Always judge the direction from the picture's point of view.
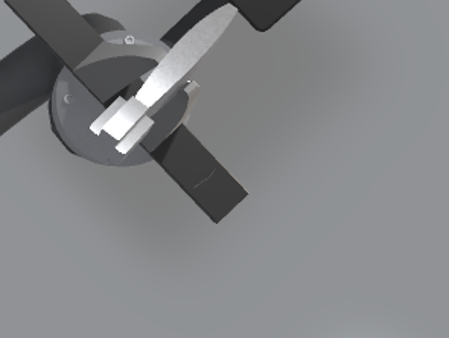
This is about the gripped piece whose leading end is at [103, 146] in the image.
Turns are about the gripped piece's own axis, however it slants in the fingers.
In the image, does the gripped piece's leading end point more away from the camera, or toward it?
toward
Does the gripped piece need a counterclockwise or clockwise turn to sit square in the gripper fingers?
clockwise
